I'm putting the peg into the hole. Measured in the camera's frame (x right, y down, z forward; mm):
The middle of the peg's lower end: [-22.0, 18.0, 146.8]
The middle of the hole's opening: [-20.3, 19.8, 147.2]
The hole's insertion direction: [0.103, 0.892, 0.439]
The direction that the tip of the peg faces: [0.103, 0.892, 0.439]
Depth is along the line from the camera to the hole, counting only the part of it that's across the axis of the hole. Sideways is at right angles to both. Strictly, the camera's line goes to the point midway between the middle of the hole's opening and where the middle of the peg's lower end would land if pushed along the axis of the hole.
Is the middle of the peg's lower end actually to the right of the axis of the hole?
No
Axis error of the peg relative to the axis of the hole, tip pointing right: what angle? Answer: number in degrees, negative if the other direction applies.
0
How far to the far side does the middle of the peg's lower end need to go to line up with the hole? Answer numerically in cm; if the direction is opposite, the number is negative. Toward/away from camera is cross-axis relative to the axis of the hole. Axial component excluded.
-0.07
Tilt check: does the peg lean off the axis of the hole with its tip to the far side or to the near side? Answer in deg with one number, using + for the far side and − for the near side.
0
